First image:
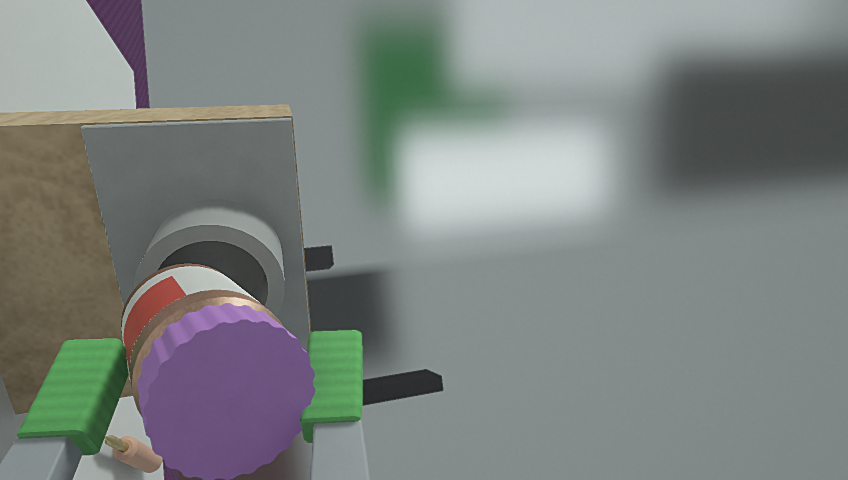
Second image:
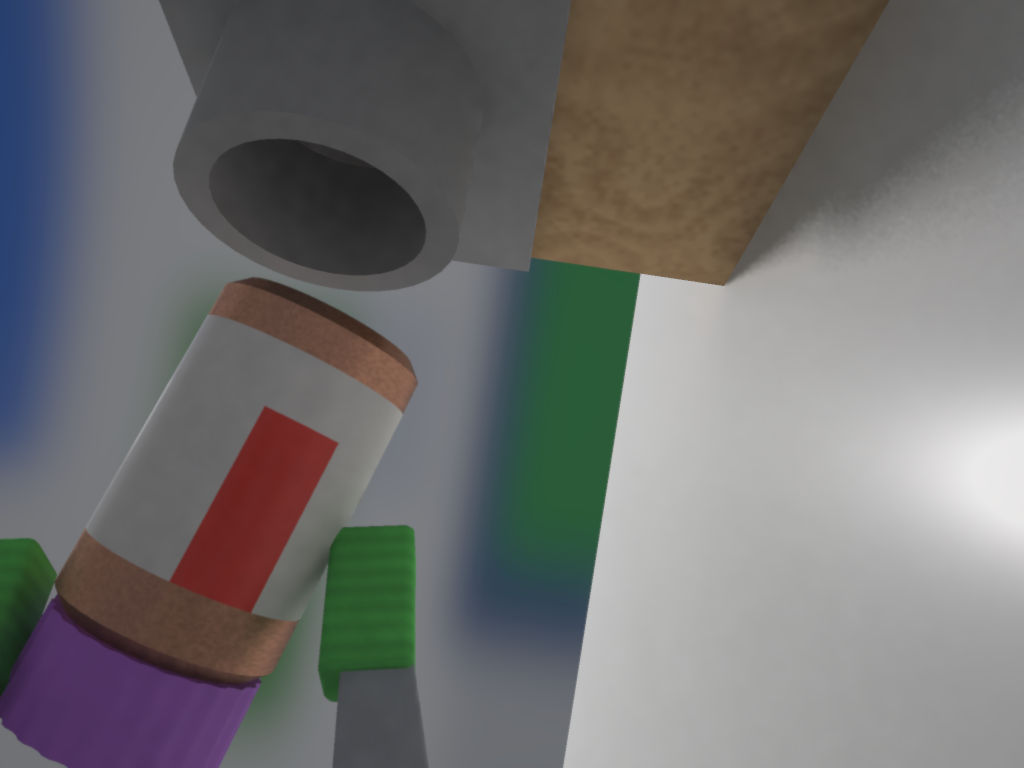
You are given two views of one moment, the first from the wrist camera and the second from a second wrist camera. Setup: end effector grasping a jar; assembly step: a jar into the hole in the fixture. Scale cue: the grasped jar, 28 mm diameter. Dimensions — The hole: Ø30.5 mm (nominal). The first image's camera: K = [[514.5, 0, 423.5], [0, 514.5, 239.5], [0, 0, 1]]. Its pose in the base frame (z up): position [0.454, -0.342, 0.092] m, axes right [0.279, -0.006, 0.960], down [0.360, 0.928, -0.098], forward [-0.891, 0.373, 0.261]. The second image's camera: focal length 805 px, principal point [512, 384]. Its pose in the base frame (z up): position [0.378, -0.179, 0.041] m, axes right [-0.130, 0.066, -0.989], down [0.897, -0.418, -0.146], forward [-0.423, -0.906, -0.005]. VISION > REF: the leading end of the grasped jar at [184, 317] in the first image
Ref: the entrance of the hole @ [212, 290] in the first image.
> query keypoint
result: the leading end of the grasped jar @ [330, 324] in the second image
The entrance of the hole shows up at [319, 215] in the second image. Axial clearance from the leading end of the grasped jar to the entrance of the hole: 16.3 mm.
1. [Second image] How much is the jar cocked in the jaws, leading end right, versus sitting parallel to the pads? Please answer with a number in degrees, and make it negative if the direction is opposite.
27

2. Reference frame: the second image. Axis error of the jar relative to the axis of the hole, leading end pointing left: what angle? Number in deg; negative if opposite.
-13

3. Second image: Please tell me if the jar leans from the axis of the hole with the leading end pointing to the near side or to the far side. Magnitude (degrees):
17° to the near side
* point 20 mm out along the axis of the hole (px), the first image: [205, 326]
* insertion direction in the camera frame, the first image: [-0.28, -0.36, 0.89]
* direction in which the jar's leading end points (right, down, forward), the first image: [-0.54, -0.11, 0.84]
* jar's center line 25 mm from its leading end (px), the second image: [239, 494]
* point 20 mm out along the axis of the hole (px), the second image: [284, 338]
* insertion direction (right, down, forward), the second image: [0.13, -0.90, 0.42]
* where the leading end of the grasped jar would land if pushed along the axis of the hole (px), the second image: [356, 226]
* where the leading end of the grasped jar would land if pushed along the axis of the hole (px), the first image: [192, 288]

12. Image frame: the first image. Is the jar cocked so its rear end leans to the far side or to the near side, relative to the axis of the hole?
near side

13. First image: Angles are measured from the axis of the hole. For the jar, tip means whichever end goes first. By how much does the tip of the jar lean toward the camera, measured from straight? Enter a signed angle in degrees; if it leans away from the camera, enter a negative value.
-17°
